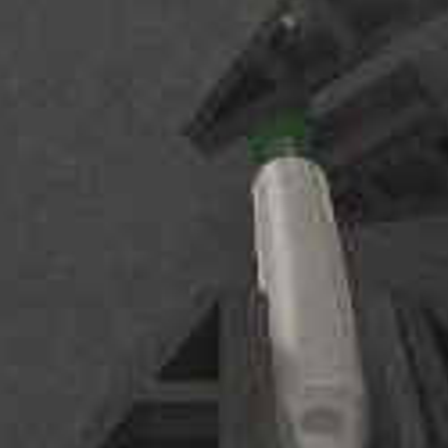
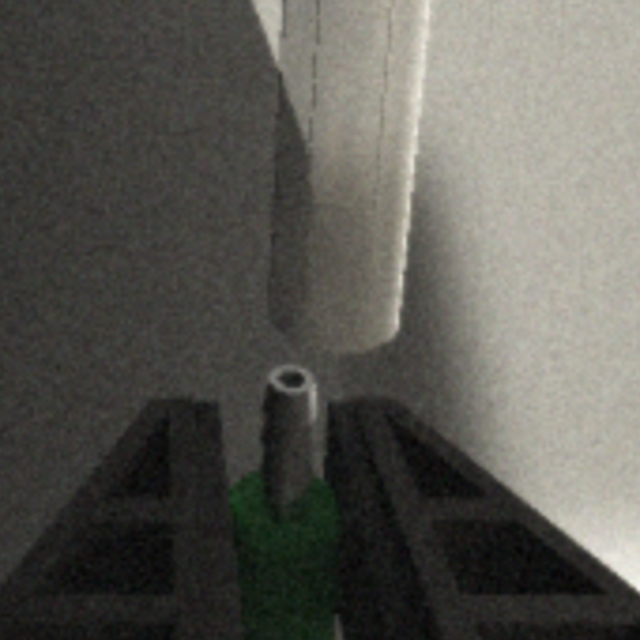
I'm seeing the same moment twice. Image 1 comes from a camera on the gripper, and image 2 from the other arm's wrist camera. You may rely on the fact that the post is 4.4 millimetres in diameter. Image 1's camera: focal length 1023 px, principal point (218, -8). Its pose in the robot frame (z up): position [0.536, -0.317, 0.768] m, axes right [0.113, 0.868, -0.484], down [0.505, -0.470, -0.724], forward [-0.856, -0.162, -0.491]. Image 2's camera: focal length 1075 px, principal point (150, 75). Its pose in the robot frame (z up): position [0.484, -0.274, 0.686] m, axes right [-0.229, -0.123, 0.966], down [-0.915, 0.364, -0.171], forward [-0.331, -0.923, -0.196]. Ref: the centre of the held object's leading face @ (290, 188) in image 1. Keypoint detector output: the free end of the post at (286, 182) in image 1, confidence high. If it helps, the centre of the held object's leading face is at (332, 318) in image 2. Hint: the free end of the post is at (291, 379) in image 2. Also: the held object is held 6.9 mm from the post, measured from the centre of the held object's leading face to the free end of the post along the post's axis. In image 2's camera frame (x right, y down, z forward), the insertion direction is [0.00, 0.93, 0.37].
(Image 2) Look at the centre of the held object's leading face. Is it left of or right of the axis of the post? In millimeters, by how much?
right, 2.8 mm

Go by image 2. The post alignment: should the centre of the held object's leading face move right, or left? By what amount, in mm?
left, 2.8 mm
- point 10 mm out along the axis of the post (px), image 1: (291, 222)

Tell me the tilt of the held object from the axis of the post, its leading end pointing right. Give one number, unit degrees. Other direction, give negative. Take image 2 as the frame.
0

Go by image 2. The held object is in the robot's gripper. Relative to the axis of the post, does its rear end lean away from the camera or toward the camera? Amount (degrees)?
0°
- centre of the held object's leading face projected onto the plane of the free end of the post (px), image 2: (327, 394)
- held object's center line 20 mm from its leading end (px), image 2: (350, 67)
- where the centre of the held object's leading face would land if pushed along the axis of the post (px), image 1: (286, 162)
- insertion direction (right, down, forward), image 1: [0.00, -0.32, 0.95]
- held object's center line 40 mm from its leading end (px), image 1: (318, 409)

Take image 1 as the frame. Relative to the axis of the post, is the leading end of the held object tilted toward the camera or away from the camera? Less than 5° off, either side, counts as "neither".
neither
